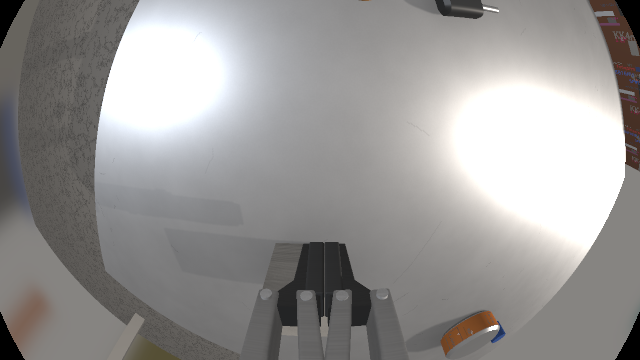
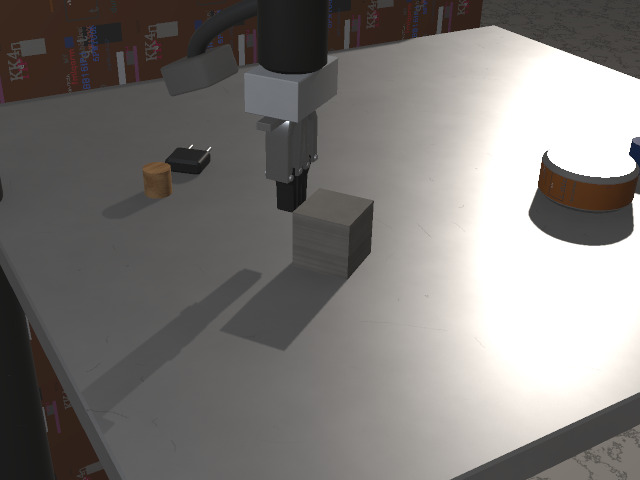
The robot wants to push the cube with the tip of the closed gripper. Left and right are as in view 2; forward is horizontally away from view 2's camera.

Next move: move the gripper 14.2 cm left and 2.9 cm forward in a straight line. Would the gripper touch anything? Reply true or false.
false
